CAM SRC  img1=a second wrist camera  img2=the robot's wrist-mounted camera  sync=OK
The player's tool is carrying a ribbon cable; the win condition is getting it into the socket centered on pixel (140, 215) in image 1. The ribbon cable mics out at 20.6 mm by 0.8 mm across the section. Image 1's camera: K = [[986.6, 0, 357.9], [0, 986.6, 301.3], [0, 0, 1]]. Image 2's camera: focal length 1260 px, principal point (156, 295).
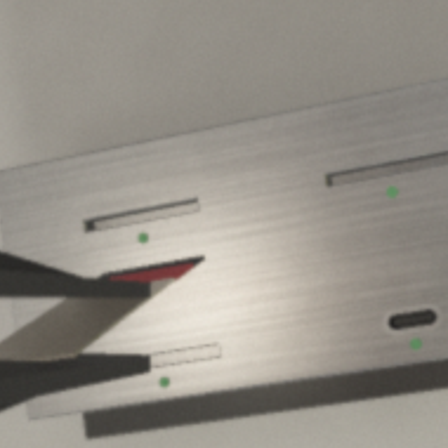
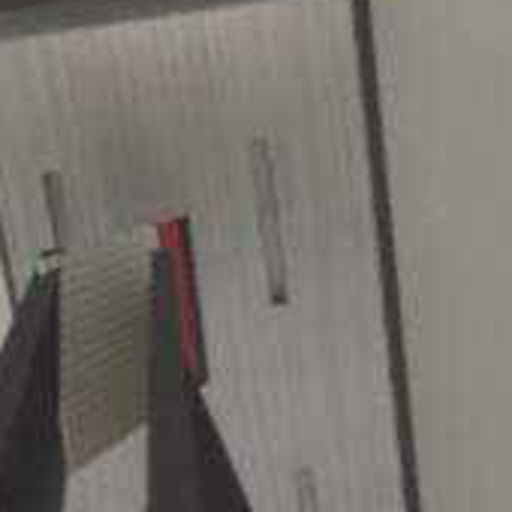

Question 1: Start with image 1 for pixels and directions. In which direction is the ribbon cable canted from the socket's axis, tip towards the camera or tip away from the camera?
towards
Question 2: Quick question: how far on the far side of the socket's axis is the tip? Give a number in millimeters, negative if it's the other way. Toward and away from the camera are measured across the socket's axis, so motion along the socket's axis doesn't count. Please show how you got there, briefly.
Image 1: tip at (153, 266), socket at (140, 215)
Image 2: tip at (196, 298), socket at (269, 224)
Let g be the gap along the axis, d the offset away from image 1's camera, and s the offset downward in image 1
s ≈ 8.4 mm
In image 1 it looks -3.8 mm out along the axis: 0.42 g + 0.91 d - 0.05 s = -3.8
In image 2 it looks 5.9 mm out along the axis: 0.3 g - 0.85 d - 0.44 s = 5.9
Solving: g = 9.3 mm, d = -8.0 mm
Final answer: -8.0
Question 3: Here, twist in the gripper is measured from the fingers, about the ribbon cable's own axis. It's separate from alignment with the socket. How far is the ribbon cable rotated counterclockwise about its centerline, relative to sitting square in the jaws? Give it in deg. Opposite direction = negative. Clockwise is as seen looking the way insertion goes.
8
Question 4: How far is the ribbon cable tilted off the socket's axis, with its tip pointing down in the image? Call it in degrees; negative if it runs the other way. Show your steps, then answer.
Tip at (153, 266)
30 mm back along its center line: (46, 340)
If it were straight, that would be at (64, 257)
The difference has a component of 86.2 px down in the image
At about 7.08 px/mm, that's 86.2 / 7.08 = 12.2 mm
Its tail end leans asin(12.2 / 30) = 24° that way, so its tip points up in the image
Final answer: -24
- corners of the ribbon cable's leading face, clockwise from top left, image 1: (103, 272), (203, 254), (205, 259), (105, 277)
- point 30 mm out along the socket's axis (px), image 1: (55, 197)
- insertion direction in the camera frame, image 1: [0.21, 0.00, 0.98]
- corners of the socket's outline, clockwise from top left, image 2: (250, 142), (266, 139), (288, 303), (272, 306)
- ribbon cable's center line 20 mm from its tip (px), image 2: (129, 332)
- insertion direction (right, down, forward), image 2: [0.00, -0.34, 0.94]
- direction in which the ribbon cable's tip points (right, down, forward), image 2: [0.39, -0.18, 0.91]
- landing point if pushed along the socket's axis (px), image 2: (194, 274)
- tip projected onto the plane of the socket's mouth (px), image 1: (174, 268)
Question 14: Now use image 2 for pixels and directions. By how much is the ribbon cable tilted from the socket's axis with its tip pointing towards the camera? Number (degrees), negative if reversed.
-13
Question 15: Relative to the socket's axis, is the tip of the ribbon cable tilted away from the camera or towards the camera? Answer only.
away
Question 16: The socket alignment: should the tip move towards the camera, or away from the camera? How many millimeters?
4.5 mm towards
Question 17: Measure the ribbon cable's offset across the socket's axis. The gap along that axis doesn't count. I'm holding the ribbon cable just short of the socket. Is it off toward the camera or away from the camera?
It's off away from the camera.
